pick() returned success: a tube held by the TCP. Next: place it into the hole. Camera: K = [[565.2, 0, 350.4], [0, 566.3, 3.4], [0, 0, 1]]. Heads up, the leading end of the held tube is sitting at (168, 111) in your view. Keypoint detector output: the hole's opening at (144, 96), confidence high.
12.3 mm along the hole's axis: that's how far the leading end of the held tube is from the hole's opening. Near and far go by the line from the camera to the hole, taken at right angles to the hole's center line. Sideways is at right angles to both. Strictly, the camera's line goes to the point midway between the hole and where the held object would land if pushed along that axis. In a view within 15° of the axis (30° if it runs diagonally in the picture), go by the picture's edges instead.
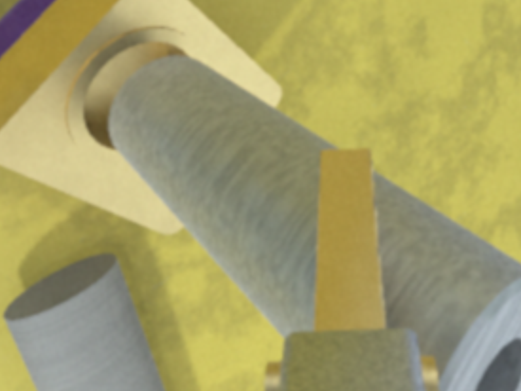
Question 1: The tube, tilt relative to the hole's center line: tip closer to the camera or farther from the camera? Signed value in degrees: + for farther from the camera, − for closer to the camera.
+7
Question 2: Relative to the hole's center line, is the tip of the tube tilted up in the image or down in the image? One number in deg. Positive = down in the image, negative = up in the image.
+1
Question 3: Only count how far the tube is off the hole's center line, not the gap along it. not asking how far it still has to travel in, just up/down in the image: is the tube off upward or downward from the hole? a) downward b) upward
b
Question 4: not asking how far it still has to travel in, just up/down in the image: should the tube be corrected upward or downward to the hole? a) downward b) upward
a
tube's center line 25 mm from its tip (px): (208, 144)
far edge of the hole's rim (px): (176, 125)
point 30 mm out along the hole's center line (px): (194, 142)
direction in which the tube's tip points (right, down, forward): [-0.66, -0.22, 0.72]
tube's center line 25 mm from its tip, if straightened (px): (214, 151)
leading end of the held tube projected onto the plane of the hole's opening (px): (148, 94)
